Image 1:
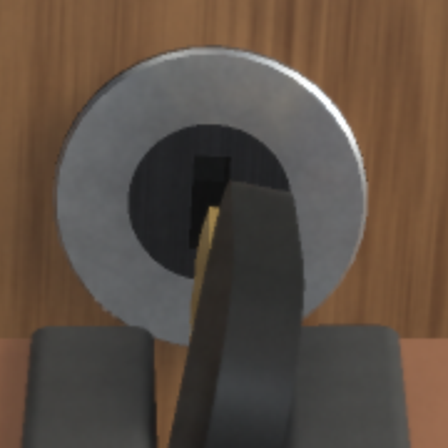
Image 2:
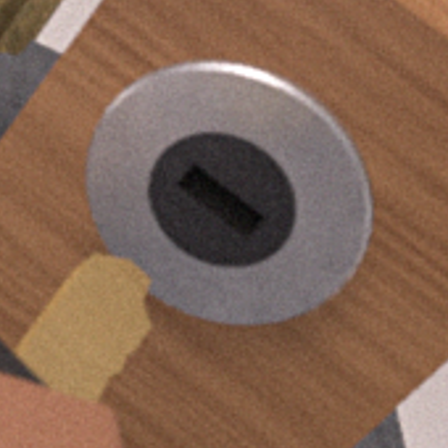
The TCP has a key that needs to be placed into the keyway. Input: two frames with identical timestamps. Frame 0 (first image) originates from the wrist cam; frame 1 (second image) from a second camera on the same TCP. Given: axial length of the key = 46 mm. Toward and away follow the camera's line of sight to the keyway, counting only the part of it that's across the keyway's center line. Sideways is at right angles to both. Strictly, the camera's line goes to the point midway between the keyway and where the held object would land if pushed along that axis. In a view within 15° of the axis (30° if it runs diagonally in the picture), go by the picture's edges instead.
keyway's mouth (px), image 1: (209, 203)
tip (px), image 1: (217, 247)
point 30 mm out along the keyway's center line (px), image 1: (209, 339)
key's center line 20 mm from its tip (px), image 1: (218, 352)
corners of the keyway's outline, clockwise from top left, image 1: (193, 155), (231, 157), (225, 250), (188, 248)
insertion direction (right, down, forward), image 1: [0.02, -0.20, 0.98]
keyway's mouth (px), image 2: (220, 200)
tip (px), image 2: (130, 279)
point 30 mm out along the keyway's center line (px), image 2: (111, 374)
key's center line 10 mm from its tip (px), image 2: (88, 341)
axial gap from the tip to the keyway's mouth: 19.1 mm
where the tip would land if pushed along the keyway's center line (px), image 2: (198, 178)
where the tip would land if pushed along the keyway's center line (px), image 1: (216, 171)
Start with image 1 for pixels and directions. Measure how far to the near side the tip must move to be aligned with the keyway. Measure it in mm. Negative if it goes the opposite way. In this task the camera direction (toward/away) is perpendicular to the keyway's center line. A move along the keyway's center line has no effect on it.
-2.8
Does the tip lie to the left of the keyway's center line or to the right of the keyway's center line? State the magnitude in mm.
right, 0.6 mm
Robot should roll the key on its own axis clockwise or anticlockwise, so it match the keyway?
anticlockwise
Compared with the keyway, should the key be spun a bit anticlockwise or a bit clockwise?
anticlockwise
